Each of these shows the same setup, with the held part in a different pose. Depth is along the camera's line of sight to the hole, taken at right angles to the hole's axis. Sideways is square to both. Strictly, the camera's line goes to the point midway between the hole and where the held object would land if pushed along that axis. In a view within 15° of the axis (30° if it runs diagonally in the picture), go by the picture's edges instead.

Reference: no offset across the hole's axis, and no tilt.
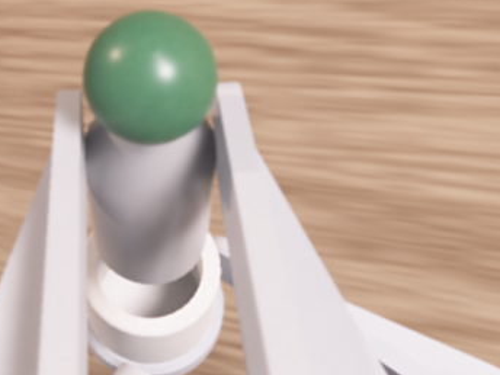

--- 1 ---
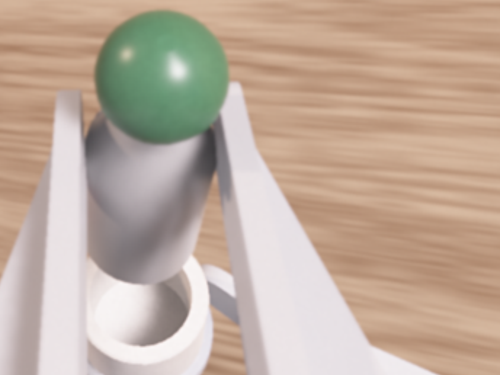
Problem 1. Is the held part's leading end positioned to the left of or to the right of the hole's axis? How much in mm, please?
0.0 mm

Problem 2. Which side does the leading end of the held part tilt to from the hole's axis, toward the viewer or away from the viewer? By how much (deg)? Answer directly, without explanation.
0°

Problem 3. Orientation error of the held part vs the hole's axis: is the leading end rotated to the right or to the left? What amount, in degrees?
3° left
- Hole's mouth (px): (141, 295)
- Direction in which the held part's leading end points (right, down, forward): [-0.02, 0.50, 0.87]

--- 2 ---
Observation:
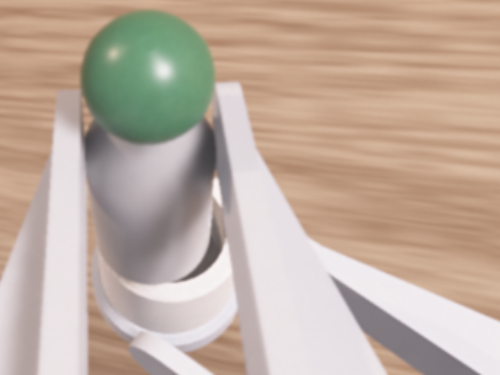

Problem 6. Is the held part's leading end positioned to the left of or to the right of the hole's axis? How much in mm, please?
2.6 mm left

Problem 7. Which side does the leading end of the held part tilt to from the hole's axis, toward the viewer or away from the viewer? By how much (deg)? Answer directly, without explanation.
0°

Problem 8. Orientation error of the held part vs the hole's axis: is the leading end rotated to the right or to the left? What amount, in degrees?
1° right
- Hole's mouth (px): (170, 228)
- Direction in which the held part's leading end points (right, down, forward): [0.05, 0.50, 0.86]

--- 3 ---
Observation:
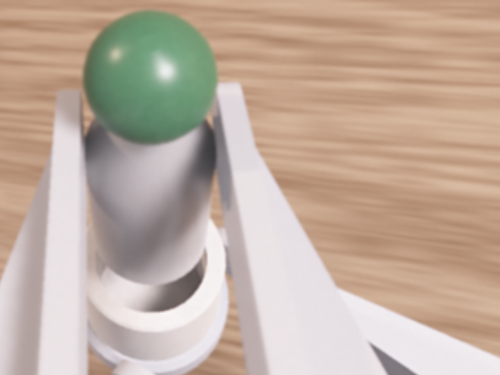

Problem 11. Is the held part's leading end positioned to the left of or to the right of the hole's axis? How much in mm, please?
0.2 mm left

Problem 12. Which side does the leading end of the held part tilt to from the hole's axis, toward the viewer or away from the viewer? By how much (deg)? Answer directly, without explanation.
0°

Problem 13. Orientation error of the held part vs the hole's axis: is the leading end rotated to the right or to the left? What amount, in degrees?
0°
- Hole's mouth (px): (151, 258)
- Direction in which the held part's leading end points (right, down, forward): [0.04, 0.50, 0.87]

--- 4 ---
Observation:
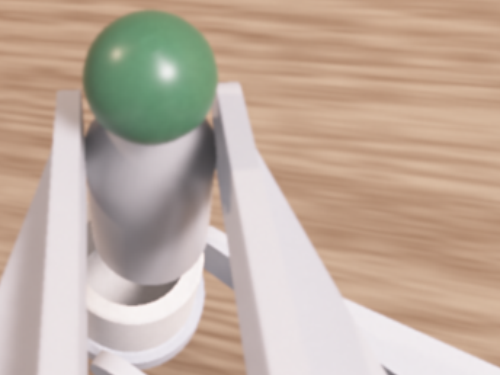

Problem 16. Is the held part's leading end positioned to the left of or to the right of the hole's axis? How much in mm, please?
2.4 mm right

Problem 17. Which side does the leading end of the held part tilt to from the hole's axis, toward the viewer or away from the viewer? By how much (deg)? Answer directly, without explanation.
1° toward

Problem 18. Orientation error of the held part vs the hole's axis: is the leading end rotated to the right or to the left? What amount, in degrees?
2° right
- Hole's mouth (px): (132, 252)
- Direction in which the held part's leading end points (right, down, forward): [0.04, 0.50, 0.87]

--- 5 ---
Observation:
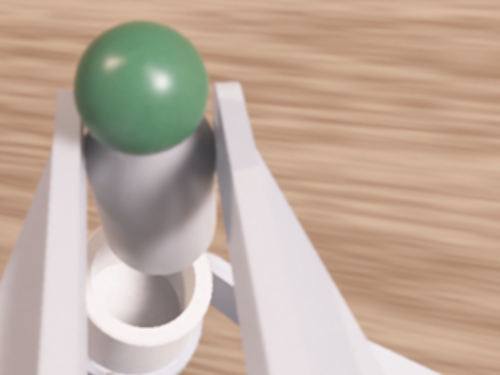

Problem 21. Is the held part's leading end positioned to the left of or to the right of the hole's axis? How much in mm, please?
0.9 mm left

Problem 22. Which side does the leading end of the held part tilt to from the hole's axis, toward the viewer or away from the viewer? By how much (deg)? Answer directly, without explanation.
8° away

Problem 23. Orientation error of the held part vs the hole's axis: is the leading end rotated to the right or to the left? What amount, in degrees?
8° right
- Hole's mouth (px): (144, 276)
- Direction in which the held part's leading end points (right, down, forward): [0.09, 0.44, 0.89]

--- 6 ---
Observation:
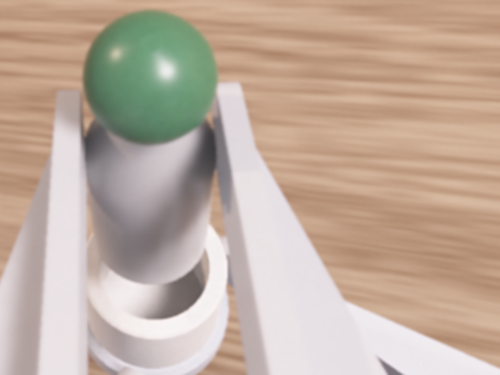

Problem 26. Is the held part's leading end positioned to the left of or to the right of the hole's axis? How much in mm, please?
0.9 mm left

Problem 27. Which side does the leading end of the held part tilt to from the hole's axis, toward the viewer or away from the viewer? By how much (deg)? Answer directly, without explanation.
1° away

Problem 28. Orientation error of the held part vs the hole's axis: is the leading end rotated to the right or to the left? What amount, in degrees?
1° right
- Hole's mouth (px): (154, 266)
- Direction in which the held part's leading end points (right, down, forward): [0.04, 0.50, 0.87]

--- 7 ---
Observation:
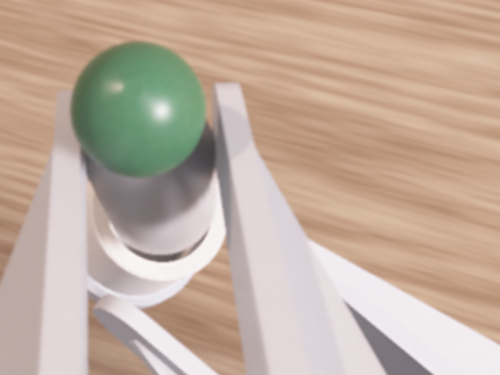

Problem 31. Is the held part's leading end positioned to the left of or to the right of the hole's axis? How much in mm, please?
1.8 mm left

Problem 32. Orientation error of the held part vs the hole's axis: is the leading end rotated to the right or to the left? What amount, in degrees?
18° right
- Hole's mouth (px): (159, 208)
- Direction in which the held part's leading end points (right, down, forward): [0.11, 0.33, 0.94]
